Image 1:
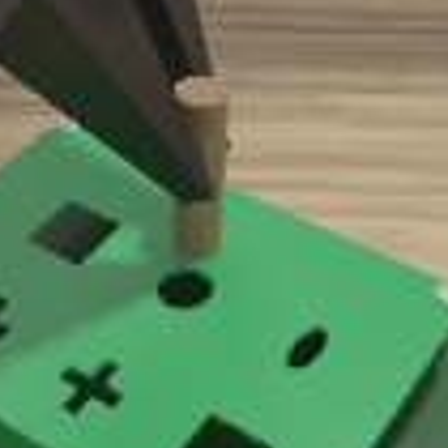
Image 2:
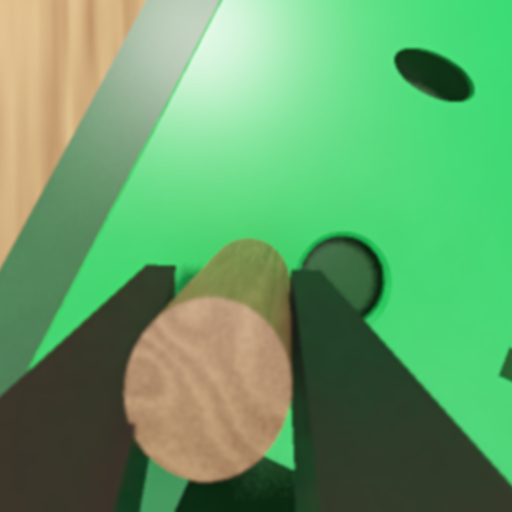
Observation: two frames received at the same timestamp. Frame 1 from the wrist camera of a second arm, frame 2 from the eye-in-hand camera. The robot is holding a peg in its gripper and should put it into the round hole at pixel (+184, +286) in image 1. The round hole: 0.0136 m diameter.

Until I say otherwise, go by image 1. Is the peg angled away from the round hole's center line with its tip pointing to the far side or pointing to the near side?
near side
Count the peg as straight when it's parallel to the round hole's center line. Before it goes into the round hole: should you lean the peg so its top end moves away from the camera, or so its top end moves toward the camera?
toward
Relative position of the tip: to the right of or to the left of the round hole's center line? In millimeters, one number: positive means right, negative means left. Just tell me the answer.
3.9
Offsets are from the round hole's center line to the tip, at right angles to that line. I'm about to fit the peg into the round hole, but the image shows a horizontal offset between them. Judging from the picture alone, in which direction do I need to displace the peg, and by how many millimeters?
Left, 3.9 mm.
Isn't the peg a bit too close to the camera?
No
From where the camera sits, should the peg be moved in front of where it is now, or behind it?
in front
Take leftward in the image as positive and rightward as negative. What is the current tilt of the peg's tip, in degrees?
5°
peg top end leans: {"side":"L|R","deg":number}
{"side":"R","deg":5}
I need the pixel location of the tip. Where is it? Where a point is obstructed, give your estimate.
(196, 242)
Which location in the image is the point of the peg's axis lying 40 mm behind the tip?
(201, 115)
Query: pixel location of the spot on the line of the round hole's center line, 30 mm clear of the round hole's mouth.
(176, 198)
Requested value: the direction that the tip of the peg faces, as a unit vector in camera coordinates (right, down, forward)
[-0.08, 0.79, 0.61]
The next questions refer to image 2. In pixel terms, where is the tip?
(247, 282)
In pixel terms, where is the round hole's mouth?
(343, 282)
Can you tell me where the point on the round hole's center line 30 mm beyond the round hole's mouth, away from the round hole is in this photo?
(389, 350)
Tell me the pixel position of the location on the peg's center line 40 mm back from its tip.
(218, 359)
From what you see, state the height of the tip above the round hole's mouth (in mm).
0.8 mm
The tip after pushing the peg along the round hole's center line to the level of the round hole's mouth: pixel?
(247, 281)
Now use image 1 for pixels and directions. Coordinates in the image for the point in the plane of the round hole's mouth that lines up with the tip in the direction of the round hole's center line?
(197, 244)
